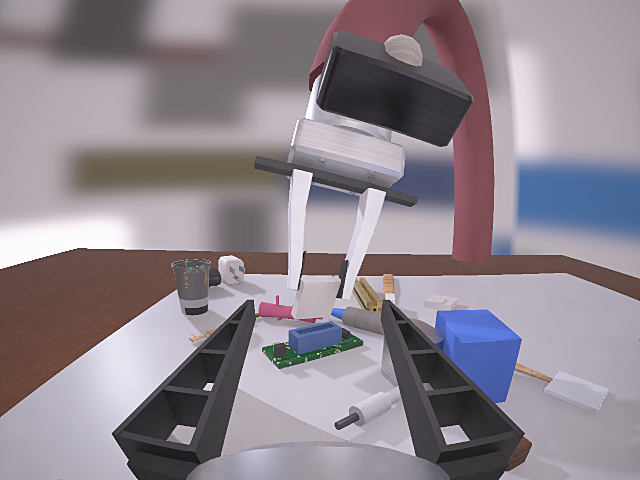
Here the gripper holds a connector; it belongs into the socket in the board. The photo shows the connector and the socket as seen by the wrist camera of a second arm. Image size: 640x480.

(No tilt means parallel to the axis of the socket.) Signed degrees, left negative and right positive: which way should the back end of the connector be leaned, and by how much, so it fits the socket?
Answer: -14°
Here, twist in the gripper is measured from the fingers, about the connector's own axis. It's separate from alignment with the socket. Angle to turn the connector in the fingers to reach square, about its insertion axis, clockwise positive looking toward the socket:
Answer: +24°
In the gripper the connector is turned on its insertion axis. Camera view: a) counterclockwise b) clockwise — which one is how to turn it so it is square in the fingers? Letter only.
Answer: b
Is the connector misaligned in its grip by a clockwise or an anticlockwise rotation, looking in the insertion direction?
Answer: Anticlockwise
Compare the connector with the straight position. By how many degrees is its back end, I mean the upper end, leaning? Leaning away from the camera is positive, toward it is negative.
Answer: -13°
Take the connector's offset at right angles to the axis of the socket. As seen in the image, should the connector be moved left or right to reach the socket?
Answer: Right
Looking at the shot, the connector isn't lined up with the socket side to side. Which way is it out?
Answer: Left
